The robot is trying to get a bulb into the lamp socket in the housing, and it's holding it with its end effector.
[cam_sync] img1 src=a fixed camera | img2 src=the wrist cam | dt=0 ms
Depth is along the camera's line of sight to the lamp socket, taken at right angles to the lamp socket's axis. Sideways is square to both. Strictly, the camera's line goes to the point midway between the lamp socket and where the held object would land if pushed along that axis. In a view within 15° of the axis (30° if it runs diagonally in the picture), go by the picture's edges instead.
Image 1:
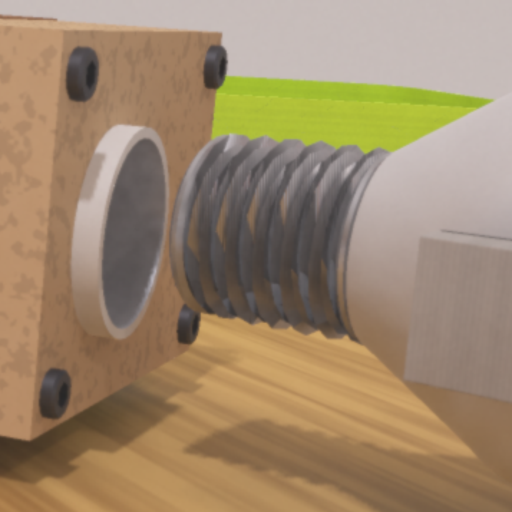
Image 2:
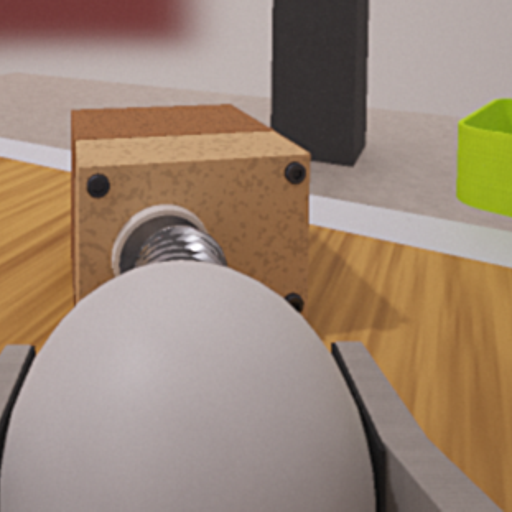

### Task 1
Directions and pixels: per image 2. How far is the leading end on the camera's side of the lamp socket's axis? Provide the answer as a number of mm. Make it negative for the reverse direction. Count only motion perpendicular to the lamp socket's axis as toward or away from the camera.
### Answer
1.3
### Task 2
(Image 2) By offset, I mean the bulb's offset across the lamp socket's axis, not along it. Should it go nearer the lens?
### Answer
No
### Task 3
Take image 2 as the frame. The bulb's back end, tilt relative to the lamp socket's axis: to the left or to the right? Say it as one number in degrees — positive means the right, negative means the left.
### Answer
-12
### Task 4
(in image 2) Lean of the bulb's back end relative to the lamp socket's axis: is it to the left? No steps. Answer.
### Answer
Yes
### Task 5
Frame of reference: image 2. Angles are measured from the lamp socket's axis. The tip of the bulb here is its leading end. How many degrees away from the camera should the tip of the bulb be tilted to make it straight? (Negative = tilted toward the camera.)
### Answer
-6°
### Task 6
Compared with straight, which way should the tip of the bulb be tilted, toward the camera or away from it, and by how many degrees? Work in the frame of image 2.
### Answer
Toward the camera, 6°
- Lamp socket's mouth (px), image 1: [135, 234]
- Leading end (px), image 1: [212, 224]
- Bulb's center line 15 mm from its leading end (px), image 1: [311, 238]
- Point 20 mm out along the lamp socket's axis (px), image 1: [275, 251]
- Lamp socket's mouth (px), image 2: [164, 260]
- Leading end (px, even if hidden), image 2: [180, 269]
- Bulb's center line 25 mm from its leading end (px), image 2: [182, 324]
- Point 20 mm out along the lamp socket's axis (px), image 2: [180, 298]
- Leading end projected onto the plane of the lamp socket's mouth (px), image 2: [172, 251]
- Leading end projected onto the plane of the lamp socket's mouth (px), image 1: [142, 215]
